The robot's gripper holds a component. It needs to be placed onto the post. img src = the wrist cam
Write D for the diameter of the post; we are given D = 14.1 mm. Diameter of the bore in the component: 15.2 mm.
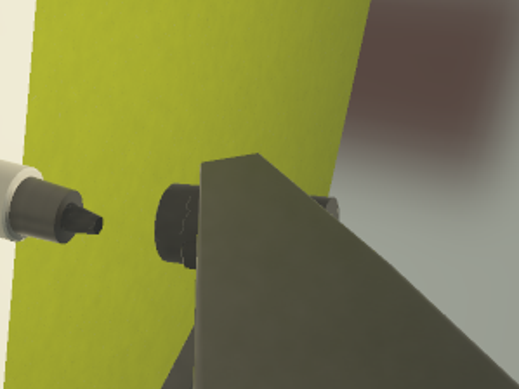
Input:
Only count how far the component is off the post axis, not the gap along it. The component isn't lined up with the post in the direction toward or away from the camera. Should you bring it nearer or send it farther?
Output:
Nearer

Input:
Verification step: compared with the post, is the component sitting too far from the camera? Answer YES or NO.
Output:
YES

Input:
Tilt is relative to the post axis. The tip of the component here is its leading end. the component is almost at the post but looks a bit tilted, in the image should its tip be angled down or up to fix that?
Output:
its tip should be angled up.

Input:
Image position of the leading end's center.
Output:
(170, 222)

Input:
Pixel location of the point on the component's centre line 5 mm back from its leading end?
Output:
(191, 225)

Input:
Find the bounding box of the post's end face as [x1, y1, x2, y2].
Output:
[94, 216, 103, 234]

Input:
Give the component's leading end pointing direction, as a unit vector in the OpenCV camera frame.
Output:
[-0.85, -0.12, 0.51]

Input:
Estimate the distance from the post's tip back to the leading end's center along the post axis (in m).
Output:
0.0143 m

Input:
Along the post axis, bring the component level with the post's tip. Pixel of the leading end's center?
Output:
(114, 207)

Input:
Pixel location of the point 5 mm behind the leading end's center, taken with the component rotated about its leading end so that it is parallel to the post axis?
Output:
(191, 228)
